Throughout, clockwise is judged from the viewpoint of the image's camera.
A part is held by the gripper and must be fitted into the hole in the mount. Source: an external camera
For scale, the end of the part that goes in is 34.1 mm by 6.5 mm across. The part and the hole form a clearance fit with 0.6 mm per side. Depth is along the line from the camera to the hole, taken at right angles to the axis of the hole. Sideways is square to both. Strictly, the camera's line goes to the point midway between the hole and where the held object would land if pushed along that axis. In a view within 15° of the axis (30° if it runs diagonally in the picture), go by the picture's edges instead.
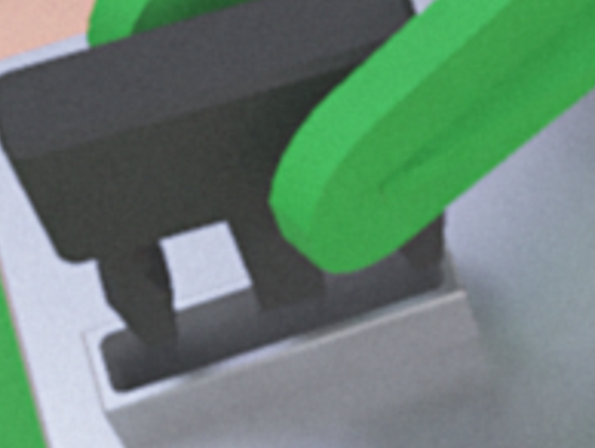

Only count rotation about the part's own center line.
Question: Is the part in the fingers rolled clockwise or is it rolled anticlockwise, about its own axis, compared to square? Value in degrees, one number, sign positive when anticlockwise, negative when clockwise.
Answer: -28
